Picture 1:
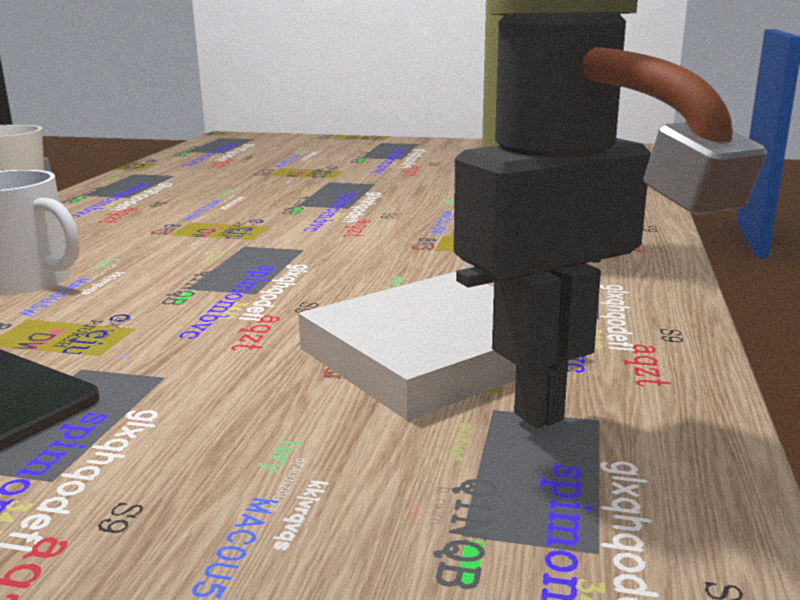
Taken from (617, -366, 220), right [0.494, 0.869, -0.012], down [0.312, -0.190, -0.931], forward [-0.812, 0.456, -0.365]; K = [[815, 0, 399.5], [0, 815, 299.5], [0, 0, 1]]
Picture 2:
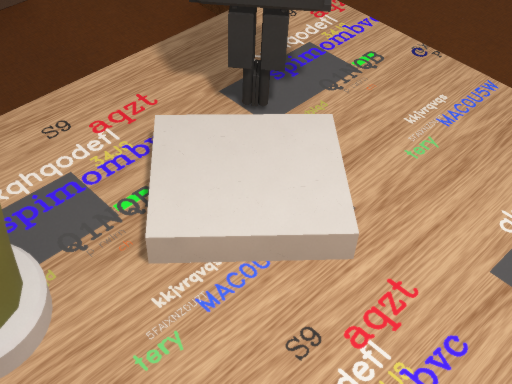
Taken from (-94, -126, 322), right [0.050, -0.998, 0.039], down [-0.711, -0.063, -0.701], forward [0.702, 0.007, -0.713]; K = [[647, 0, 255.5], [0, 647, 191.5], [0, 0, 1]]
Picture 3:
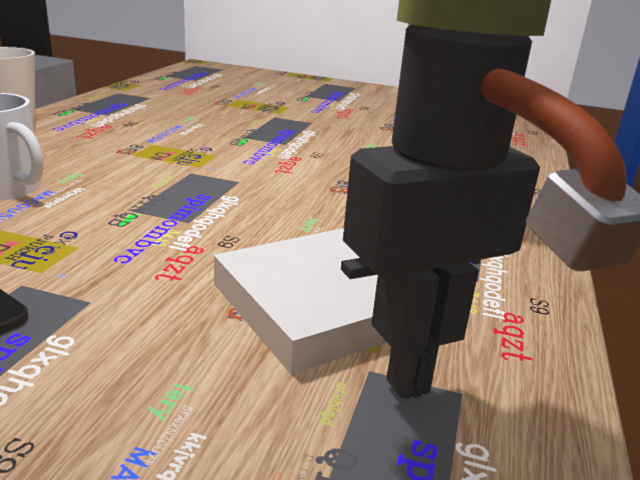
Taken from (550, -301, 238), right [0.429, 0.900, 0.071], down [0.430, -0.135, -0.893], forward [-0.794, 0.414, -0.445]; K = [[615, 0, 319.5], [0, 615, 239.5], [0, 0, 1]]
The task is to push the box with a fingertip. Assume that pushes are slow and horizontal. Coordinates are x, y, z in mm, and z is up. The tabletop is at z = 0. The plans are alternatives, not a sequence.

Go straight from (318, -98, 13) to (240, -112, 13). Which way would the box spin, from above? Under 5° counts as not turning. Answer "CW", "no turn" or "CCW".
no turn

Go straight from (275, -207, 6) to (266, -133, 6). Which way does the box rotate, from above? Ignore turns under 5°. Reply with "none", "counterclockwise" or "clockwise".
counterclockwise

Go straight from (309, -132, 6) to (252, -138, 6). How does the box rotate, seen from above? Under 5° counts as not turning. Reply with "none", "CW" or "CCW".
CW

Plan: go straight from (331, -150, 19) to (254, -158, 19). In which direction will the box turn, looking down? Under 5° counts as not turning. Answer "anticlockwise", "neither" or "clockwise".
clockwise
